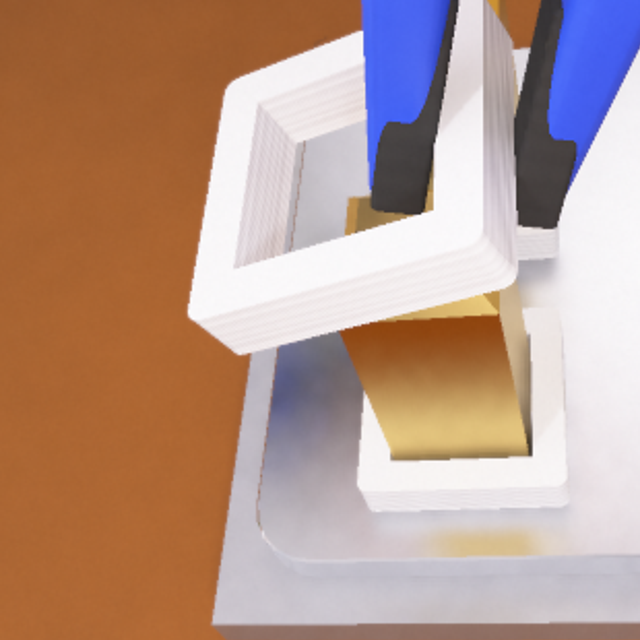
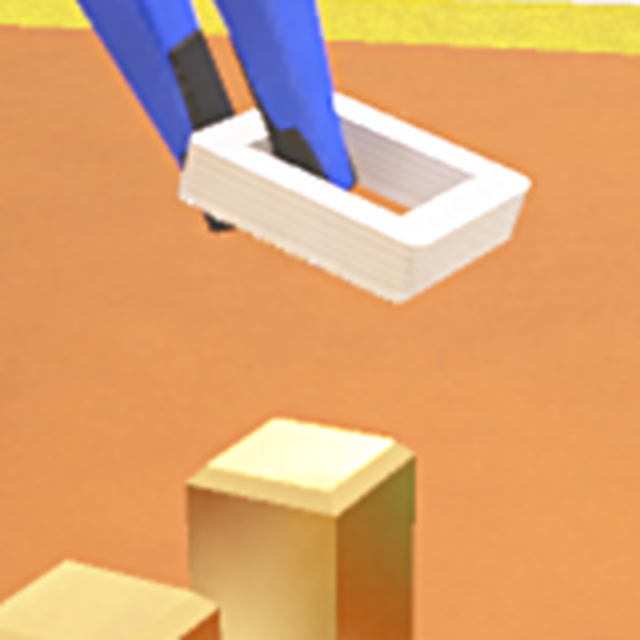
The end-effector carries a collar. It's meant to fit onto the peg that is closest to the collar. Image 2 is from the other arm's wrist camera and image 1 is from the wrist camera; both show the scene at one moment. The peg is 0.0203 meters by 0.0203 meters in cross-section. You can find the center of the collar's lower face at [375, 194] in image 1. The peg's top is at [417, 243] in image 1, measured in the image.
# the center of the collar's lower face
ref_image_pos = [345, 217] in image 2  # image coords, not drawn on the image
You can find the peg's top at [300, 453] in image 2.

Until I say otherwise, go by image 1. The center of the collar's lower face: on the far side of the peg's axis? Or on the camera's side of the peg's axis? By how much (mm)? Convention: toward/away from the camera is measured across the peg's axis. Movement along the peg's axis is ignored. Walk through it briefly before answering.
Image 1: bottom at [375, 194], peg at [417, 243]
Image 2: bottom at [345, 217], peg at [300, 453]
Let g be the gap along the axis, d the offset away from image 1's camera, and s the offset to the right in image 1
s ≈ -2.9 mm
In image 1 it looks 5.9 mm out along the axis: 0.62 g + 0.78 d + 0.01 s = 5.9
In image 2 it looks 28.2 mm out along the axis: 0.92 g - 0.38 d + 0.09 s = 28.2
Solving: g = 25.7 mm, d = -12.8 mm
=> 12.8 mm to the camera's side

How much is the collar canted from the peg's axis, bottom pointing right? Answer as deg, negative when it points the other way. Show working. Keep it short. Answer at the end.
Bottom at [375, 194]
10 mm back along its center line: [323, 135]
If it were straight, that would be at [353, 126]
The difference has a component of 32.1 px left
At about 10.6 px/mm, that's 32.1 / 10.6 = 3.0 mm
Its top leans asin(3.0 / 10) = 17° that way, so its bottom points right
=> 17
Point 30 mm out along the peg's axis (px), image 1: [367, 72]
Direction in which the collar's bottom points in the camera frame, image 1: [0.50, 0.50, 0.71]
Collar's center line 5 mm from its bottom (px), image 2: [357, 180]
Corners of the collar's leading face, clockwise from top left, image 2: [171, 196], [299, 140], [512, 237], [398, 307]
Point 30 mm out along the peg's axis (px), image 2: [297, 212]
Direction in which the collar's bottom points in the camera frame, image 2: [-0.19, 0.81, 0.55]
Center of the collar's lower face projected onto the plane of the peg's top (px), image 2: [346, 415]
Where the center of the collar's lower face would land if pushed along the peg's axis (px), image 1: [419, 330]
